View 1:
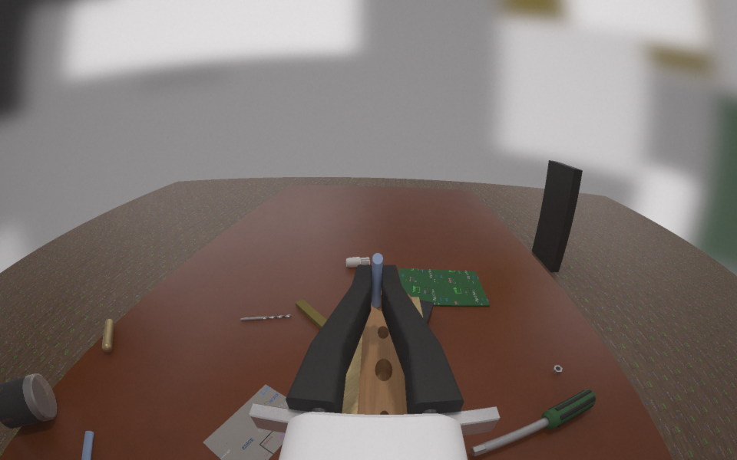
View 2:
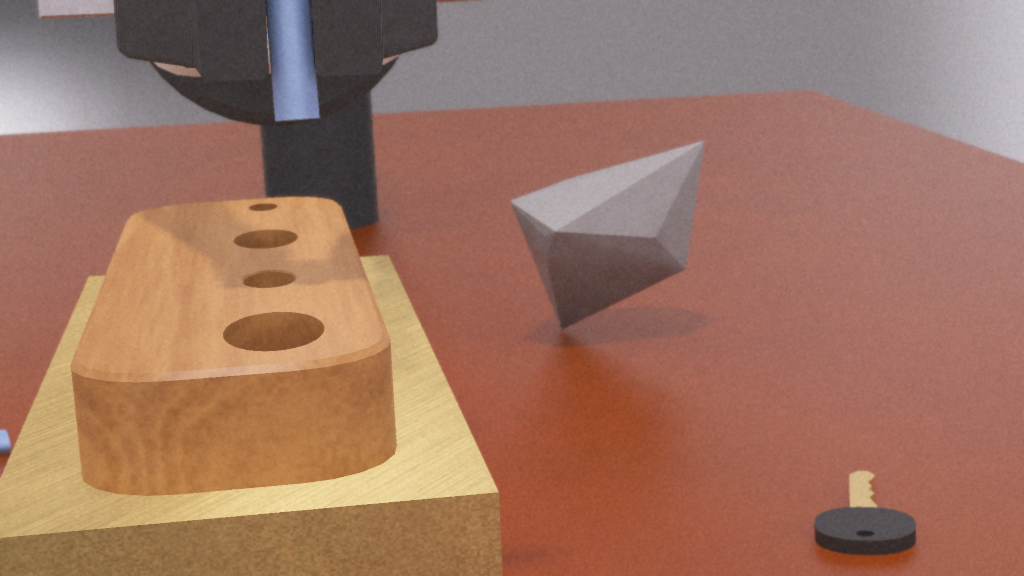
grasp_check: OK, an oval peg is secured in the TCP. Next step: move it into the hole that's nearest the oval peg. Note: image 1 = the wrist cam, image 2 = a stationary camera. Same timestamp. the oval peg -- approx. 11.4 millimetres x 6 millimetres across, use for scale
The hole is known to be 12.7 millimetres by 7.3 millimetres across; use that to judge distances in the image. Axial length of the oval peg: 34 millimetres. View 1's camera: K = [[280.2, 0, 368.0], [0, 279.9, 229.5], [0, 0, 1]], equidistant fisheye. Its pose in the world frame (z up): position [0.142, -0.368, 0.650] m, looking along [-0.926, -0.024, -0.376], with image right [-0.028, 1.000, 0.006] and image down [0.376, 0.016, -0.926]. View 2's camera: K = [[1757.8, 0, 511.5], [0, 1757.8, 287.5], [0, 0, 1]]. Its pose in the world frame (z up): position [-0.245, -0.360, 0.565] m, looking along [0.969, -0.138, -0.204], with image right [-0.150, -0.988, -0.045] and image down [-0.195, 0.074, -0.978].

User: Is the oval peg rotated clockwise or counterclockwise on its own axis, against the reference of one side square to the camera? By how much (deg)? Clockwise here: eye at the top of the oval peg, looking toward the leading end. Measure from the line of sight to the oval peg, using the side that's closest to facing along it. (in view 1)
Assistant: counterclockwise, 1°
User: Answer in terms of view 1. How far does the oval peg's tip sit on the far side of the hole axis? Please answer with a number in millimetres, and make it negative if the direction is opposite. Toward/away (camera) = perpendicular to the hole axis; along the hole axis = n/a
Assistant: 4
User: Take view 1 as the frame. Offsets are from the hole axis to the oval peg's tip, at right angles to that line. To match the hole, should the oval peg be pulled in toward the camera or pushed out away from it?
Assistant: Pulled in
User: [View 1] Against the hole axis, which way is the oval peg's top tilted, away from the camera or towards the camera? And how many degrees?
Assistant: towards, 7°
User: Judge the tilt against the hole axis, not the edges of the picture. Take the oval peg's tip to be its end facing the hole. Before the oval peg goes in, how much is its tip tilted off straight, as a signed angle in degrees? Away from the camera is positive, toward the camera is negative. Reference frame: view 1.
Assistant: +7°
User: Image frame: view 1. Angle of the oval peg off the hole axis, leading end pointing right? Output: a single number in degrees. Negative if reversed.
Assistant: -1
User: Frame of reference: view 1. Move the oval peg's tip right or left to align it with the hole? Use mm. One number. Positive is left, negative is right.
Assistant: -6
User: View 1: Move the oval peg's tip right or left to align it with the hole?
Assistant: right
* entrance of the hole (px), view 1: [383, 332]
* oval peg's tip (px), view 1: [375, 302]
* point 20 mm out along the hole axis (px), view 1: [384, 309]
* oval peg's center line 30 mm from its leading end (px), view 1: [377, 264]
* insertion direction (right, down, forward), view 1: [-0.01, 0.93, 0.38]
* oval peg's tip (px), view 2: [297, 119]
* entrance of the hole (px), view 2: [269, 278]
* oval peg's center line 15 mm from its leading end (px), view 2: [287, 8]
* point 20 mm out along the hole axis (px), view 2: [258, 137]
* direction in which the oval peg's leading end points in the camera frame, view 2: [0.08, 0.99, 0.09]
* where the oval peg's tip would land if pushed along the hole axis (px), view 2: [308, 281]
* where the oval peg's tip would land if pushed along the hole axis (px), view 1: [375, 327]
